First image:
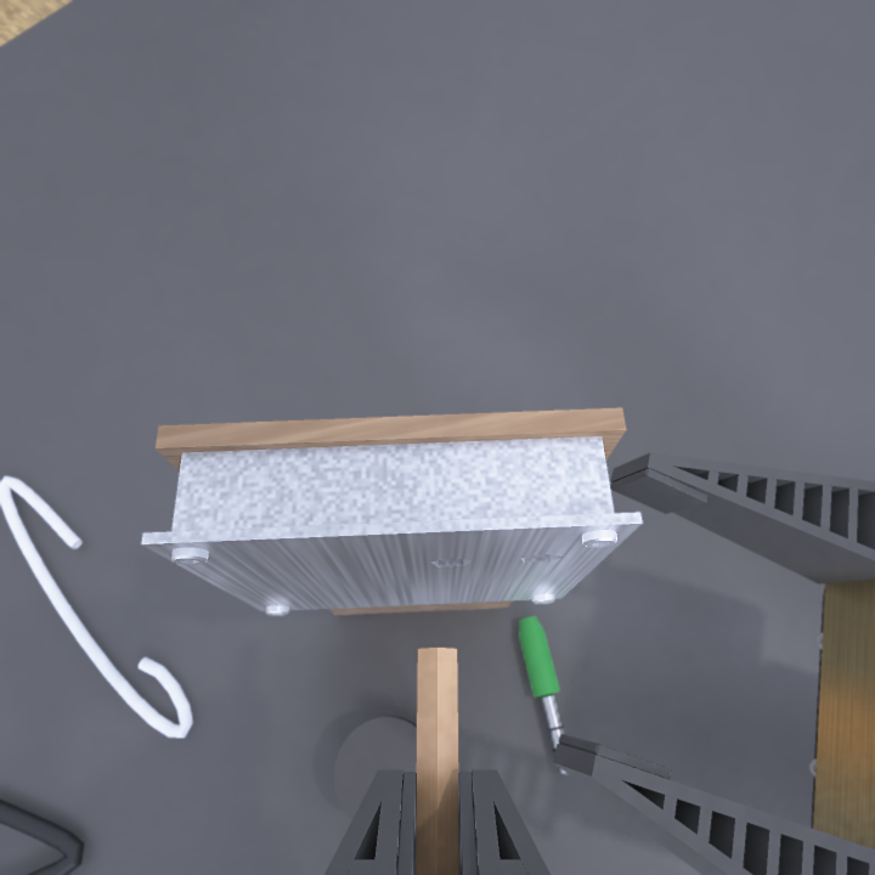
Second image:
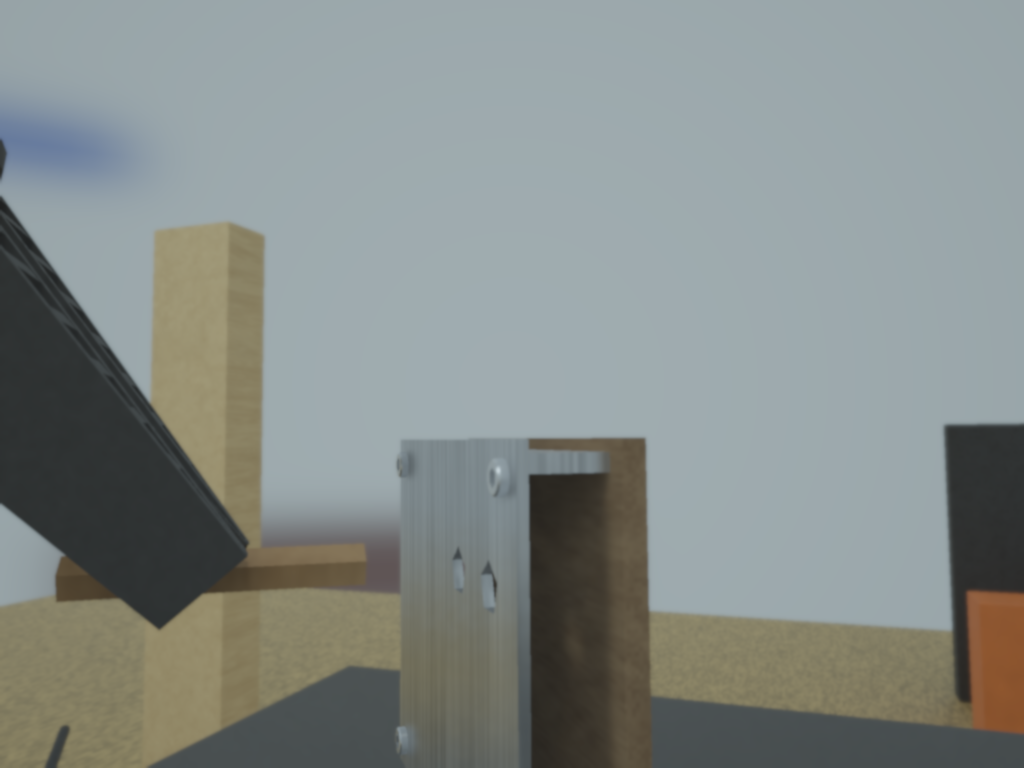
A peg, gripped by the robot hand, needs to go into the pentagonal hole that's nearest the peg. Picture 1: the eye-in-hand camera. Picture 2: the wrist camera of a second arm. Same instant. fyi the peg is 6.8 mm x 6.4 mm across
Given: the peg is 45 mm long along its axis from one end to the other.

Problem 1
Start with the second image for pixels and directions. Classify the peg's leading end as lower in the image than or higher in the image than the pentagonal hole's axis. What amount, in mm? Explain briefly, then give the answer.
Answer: Tip at (364, 565), pentagonal hole at (458, 570)
Gap along the axis ≈ 15.4 mm
Pushed straight in, it lands at (453, 559)
Its miss has a component of 11.5 px toward the top of the picture
Scale that way ≈ 6.0 px/mm
Offset = 11.5 / 6.0 = 1.9 mm
Answer: higher, 1.9 mm
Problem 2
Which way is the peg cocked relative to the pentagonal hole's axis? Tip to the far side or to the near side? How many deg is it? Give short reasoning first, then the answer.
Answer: If it were straight, the peg would be seen about 81° from end-on
It's seen about 83° from end-on
Its tail end leans 83 - 81 = 2° to the far side, so its tip points to the near side
Answer: near side, 2 degrees
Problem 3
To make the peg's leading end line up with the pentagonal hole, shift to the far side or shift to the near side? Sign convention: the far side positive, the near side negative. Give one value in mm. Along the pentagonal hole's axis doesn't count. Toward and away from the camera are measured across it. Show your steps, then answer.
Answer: The second image: tip at (364, 565), pentagonal hole at (458, 570)
The first image: tip at (437, 649), pentagonal hole at (451, 562)
Let g be the gap along the axis, d the offset away from the second image's camera, and s the offset downward in the second image
s ≈ -1.9 mm
In the second image it looks 15.6 mm out along the axis: 0.96 g + 0.27 d = 15.6
In the first image it looks -3.2 mm across the axis (right is positive): -0.99 d + 0.13 s = -3.2
Solving: g = 15.4 mm, d = 3.0 mm
Answer: -3.0
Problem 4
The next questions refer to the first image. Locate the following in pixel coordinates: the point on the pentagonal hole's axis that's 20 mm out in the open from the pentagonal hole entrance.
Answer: (457, 677)
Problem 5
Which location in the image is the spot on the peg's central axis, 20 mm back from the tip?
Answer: (437, 779)
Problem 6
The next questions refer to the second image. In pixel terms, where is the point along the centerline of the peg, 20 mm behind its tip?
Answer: (237, 571)
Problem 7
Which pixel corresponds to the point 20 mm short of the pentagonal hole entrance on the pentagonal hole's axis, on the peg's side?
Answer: (338, 578)
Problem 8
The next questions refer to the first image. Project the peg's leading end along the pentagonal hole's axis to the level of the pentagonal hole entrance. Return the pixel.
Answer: (433, 561)
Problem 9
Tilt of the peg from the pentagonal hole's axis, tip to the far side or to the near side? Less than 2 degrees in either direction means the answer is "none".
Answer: none
